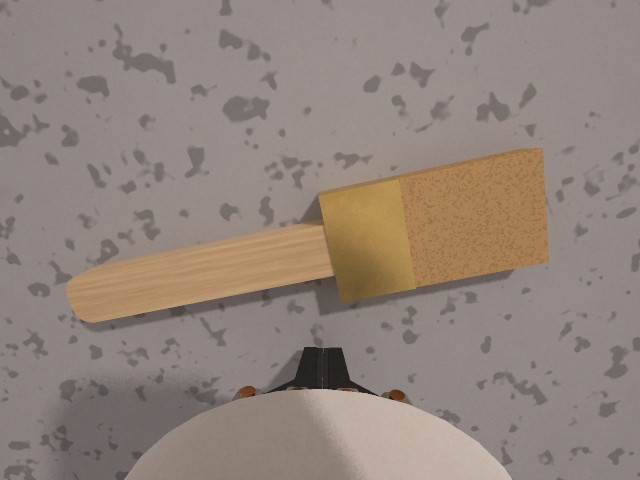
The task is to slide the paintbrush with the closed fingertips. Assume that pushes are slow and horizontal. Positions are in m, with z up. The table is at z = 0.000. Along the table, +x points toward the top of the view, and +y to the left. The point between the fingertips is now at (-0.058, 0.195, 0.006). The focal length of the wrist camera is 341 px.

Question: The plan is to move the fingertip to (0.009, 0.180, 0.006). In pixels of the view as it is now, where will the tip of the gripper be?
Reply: (369, 180)

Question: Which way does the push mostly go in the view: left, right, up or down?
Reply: up

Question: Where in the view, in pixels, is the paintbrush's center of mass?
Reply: (332, 245)

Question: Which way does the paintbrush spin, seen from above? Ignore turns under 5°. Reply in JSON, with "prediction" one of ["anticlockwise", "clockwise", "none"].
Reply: {"prediction": "anticlockwise"}

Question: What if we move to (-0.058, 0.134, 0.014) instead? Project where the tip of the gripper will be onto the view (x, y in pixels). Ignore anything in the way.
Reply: (493, 373)

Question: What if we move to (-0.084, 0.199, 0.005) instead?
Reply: (314, 411)

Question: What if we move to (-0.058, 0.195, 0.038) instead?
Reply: (321, 421)
